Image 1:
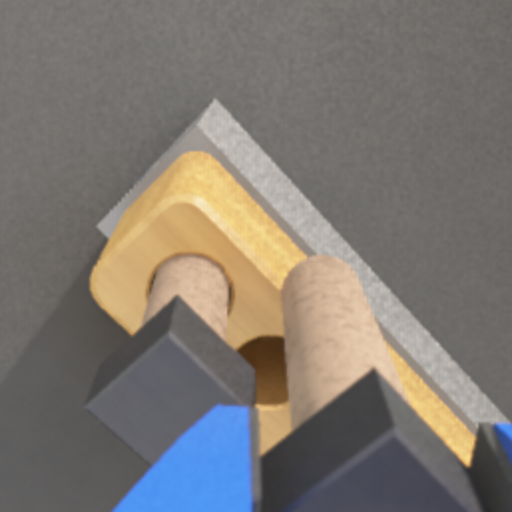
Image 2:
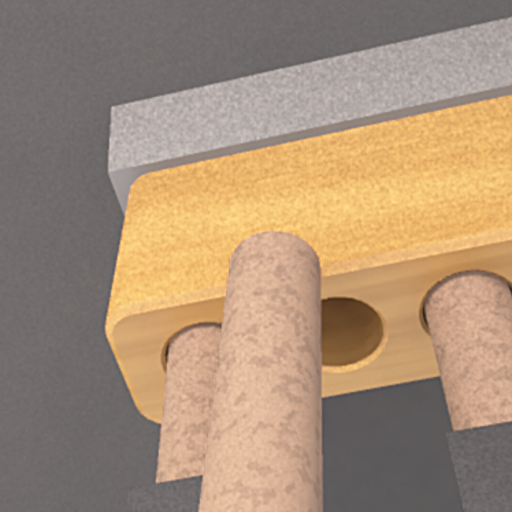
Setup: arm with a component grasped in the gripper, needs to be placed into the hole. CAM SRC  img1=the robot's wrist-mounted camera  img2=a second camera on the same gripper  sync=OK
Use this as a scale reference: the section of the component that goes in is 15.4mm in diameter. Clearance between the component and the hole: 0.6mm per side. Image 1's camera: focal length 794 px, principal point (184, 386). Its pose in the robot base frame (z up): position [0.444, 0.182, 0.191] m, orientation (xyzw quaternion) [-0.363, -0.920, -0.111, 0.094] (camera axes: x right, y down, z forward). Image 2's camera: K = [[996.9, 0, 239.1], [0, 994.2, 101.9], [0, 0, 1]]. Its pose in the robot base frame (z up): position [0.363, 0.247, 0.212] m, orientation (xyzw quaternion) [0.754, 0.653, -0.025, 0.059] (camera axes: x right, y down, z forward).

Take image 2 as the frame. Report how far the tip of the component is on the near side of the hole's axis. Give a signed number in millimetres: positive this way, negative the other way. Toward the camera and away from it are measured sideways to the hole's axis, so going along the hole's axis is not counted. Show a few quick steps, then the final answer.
Image 2: tip at (275, 268), hole at (337, 335)
Image 1: tip at (320, 293), hole at (269, 372)
Let g be the gap along the axis, d the offset away from image 2's camera, and s the offset to the right in image 2
s ≈ -9.9 mm
In image 2 it looks -12.0 mm out along the axis: 0.67 g + 0.74 d + 0.03 s = -12.0
In image 1 it looks 10.9 mm across the axis (right is positive): -0.87 d + 0.5 s = 10.9
Solving: g = 2.7 mm, d = -18.2 mm
Answer: +18.2

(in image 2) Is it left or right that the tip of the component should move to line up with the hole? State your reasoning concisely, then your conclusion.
Tip at (275, 268), hole at (337, 335)
Gap along the axis ≈ 2.7 mm
Pushed straight in, it lands at (274, 258)
Its miss has a component of 56.6 px left
Scale that way ≈ 5.72 px/mm
Offset = 56.6 / 5.72 = 9.9 mm
Answer: Right

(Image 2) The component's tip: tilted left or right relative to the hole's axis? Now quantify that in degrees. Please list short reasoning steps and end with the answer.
Tip at (275, 268)
30 mm back along its center line: (267, 398)
If it were straight, that would be at (280, 400)
The difference has a component of 13.1 px left
At about 7.04 px/mm, that's 13.1 / 7.04 = 1.9 mm
Its back end leans asin(1.9 / 30) = 4° that way, so its tip points right
Answer: Right, 4 deg
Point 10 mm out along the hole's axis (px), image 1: (270, 394)
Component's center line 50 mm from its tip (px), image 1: (345, 398)
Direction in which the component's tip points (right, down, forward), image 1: [0.09, -0.40, 0.91]
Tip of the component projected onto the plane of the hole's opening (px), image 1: (319, 289)
